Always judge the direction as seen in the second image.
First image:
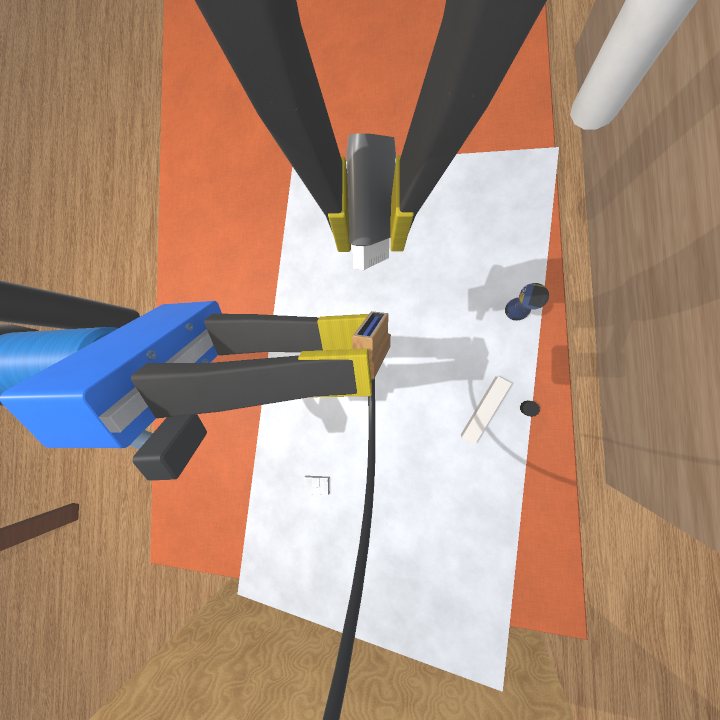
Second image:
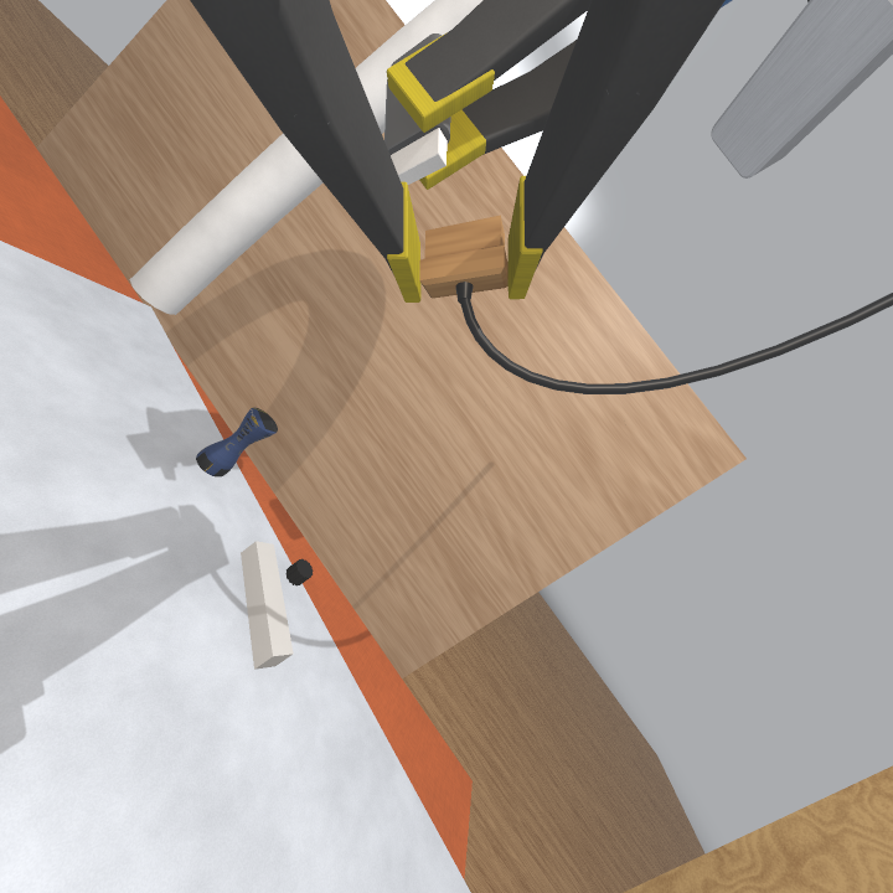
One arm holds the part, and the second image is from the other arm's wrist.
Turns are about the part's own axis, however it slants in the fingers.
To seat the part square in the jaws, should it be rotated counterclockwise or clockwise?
Clockwise
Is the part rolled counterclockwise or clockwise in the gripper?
Counterclockwise
